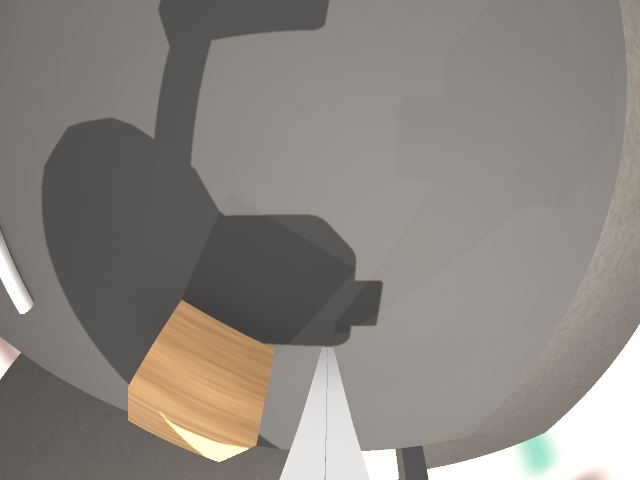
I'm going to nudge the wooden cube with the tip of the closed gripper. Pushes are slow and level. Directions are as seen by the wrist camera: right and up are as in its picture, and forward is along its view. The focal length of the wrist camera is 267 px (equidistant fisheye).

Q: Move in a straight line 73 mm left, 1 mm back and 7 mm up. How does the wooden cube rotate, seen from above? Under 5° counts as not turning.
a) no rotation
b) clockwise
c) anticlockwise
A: c

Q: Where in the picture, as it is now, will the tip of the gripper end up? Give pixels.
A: (192, 331)
